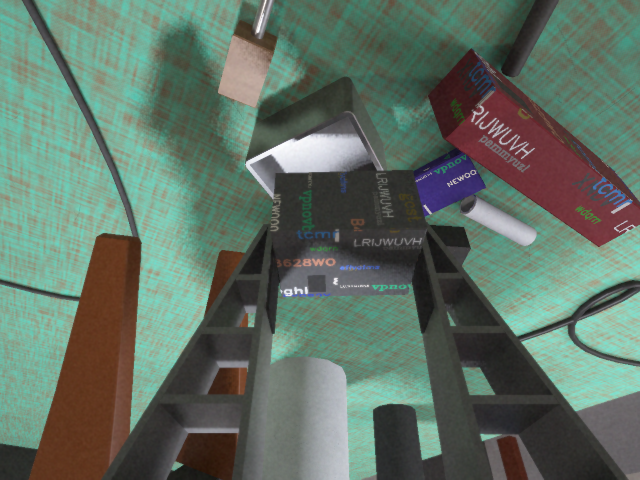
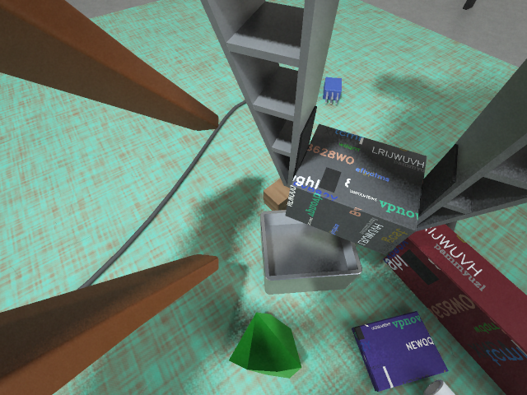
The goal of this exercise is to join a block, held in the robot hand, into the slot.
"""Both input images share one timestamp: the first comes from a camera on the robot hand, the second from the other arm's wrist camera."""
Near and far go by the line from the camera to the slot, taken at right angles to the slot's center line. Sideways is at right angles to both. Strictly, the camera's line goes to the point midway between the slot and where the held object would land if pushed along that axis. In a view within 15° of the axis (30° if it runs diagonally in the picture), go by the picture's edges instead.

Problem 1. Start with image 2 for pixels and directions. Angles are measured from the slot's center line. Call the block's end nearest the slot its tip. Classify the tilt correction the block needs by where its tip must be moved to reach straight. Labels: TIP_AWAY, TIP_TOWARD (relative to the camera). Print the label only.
TIP_TOWARD
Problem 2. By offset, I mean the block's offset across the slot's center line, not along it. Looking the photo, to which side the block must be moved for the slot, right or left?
Left
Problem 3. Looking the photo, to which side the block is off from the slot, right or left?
Right
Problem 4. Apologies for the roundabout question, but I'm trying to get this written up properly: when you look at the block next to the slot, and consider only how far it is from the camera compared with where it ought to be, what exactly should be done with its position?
Move it closer to the camera
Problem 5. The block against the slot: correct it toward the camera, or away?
toward the camera
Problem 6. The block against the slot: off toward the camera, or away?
away
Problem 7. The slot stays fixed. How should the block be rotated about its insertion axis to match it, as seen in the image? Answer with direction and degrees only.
counterclockwise 28 degrees
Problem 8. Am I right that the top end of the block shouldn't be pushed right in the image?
Yes
